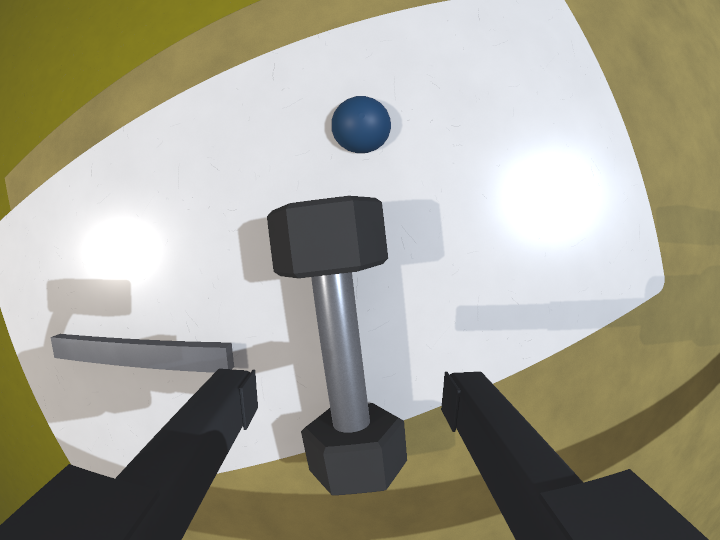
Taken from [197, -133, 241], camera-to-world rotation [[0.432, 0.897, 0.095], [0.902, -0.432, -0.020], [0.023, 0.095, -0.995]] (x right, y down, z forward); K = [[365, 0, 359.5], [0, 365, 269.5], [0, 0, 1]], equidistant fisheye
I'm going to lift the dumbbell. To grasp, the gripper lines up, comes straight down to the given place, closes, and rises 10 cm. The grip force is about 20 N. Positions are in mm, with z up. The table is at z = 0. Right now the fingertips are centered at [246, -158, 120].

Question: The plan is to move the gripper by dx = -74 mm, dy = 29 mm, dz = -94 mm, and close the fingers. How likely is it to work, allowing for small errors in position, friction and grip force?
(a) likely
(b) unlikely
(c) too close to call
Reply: b

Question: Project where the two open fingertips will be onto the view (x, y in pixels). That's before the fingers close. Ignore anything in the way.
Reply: [283, 195] and [398, 196]

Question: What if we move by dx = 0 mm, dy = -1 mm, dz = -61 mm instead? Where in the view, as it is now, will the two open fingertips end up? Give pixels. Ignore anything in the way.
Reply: [283, 342] and [413, 344]

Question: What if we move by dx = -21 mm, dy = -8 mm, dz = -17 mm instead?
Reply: [225, 335] and [394, 339]

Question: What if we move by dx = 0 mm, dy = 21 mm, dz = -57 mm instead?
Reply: [320, 327] and [453, 328]

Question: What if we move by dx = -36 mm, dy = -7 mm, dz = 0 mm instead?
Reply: [194, 308] and [384, 313]
